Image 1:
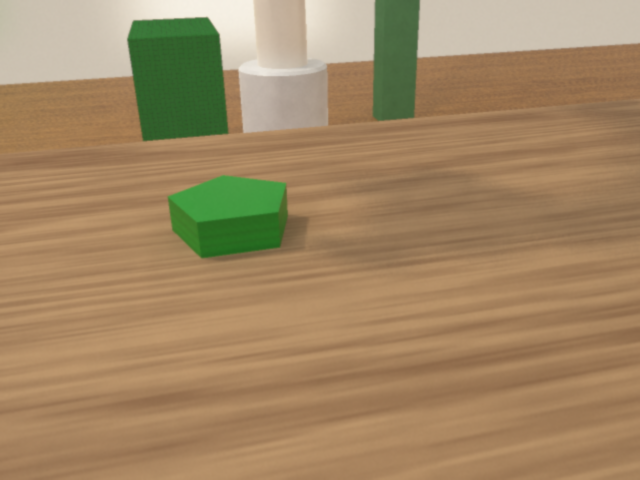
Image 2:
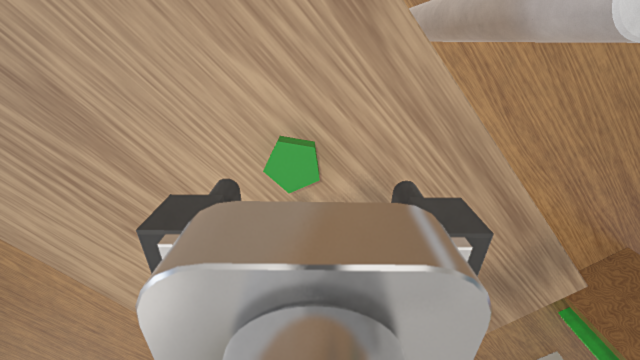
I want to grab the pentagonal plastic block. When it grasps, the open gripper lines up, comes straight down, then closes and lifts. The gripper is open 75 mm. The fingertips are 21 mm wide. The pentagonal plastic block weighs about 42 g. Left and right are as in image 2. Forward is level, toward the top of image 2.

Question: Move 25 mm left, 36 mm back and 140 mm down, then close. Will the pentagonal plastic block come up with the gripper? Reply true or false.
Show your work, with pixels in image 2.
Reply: Open fingertips: (255, 157) and (329, 158)
Their height above the table: 23 mm
Way in: clear.
Between the pads: nothing. They close 4 mm short of it.
Answer: false
